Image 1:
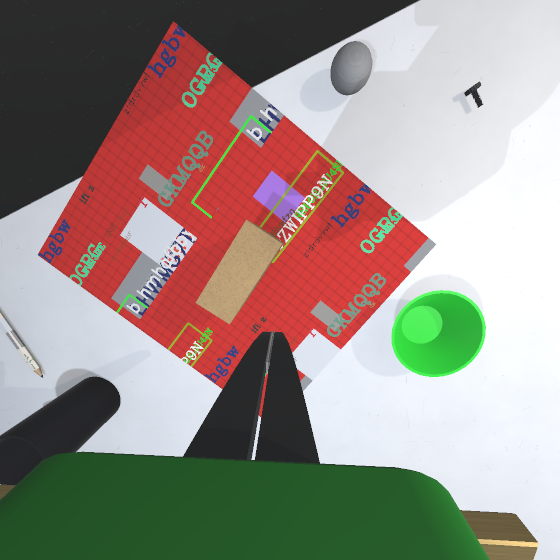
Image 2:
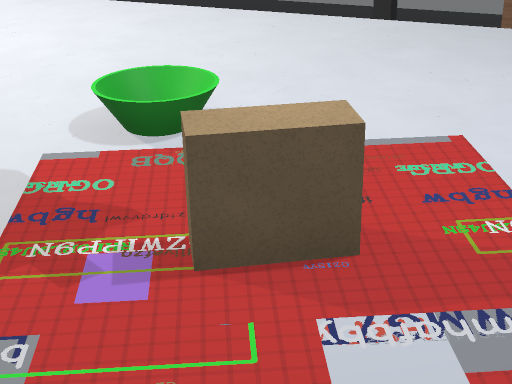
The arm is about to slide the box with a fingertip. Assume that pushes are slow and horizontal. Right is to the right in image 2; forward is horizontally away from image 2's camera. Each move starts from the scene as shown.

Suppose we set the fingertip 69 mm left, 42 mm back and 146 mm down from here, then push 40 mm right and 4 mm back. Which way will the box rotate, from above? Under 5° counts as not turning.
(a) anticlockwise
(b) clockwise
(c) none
c

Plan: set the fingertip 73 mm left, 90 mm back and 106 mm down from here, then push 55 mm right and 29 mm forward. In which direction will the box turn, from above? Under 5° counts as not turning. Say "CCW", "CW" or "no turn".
no turn

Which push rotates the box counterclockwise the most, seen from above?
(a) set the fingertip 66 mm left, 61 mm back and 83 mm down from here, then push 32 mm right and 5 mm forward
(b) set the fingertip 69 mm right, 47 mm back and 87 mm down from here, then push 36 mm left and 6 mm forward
(b)
